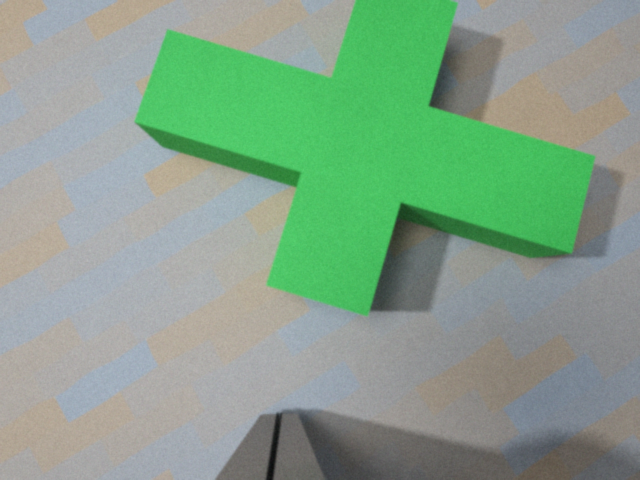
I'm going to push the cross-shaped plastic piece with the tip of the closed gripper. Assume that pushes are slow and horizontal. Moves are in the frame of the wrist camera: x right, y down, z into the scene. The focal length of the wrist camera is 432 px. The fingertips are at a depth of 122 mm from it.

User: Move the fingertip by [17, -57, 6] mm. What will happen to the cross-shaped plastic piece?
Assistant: It slides along with almost no turn.
